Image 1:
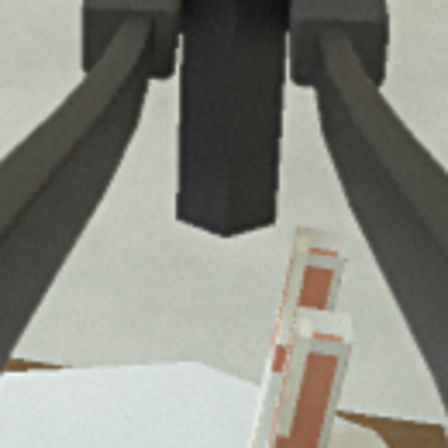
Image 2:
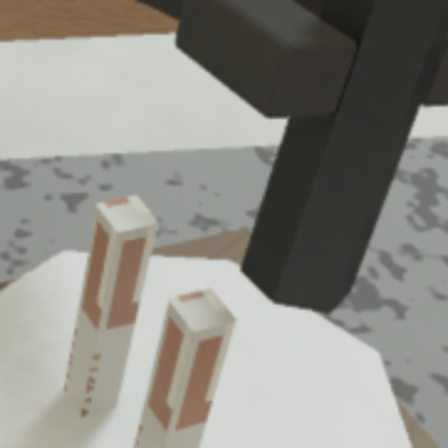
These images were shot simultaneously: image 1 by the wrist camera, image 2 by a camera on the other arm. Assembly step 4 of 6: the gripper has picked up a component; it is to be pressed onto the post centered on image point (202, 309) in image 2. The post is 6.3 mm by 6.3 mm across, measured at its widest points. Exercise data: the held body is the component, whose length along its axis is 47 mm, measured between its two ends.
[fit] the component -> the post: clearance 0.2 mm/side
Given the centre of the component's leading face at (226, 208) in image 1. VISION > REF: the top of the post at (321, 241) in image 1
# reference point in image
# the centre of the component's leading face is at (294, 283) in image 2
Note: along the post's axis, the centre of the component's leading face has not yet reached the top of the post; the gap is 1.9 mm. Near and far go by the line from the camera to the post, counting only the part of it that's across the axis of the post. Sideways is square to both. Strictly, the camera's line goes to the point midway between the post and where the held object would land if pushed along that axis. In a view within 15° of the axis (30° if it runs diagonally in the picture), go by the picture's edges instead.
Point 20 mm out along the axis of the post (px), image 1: (353, 98)
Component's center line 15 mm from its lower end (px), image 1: (231, 103)
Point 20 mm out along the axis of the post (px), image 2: (236, 181)
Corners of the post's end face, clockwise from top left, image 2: (167, 298), (211, 287), (238, 320), (193, 332)
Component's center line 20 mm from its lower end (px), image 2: (343, 143)
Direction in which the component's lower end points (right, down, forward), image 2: [-0.15, 0.85, 0.51]
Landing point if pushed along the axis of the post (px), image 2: (291, 294)
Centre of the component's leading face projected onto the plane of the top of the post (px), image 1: (224, 221)

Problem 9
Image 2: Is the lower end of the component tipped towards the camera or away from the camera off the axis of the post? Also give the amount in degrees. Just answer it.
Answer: 9° towards

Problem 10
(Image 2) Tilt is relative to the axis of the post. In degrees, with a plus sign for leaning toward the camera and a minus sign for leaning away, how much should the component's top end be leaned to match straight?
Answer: +9°

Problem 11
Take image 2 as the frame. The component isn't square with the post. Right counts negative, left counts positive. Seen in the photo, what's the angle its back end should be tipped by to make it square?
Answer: 2°

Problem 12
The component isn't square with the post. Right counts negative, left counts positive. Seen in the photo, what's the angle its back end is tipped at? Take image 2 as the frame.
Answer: -2°

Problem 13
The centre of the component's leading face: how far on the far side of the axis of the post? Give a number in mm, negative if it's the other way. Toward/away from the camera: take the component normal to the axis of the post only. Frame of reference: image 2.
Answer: 7.6

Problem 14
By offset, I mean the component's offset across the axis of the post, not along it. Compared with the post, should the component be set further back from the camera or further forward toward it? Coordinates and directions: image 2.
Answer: Further forward

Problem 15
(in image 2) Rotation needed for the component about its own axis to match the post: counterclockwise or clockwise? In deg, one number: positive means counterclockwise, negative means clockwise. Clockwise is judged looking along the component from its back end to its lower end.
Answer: -1
